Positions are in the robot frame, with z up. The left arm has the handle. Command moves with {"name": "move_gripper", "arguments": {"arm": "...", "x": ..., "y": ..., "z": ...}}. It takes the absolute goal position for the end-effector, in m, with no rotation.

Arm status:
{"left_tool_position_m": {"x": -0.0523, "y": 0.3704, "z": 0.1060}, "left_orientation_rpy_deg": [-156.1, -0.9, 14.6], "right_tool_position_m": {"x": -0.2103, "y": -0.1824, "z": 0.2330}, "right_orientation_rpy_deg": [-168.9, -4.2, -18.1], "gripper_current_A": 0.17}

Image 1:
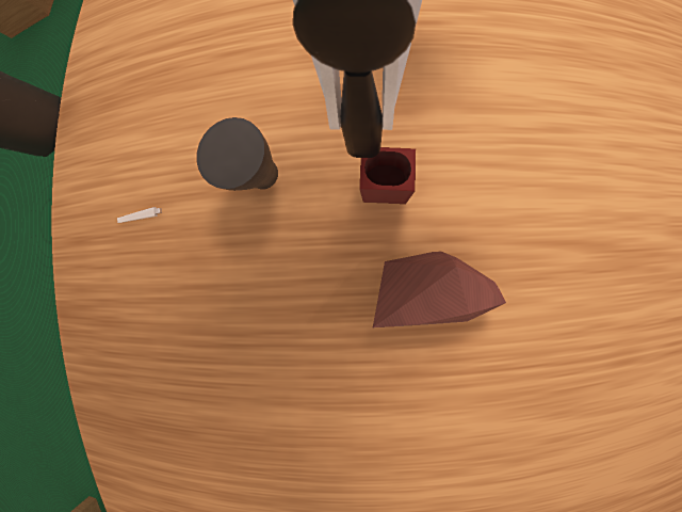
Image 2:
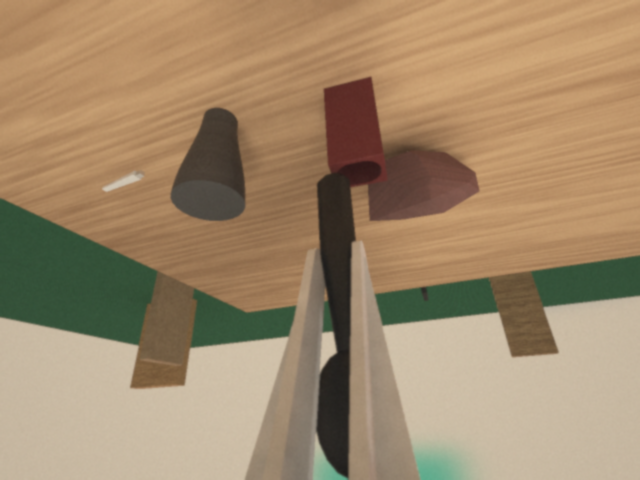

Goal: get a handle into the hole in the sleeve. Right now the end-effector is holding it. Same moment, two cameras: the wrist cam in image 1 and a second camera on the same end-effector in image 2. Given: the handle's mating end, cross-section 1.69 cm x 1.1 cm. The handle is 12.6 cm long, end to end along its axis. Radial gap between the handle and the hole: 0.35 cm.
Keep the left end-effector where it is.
{"name": "move_gripper", "arguments": {"arm": "left", "x": -0.0523, "y": 0.3704, "z": 0.1060}}

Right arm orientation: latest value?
[-168.9, -4.2, -18.1]
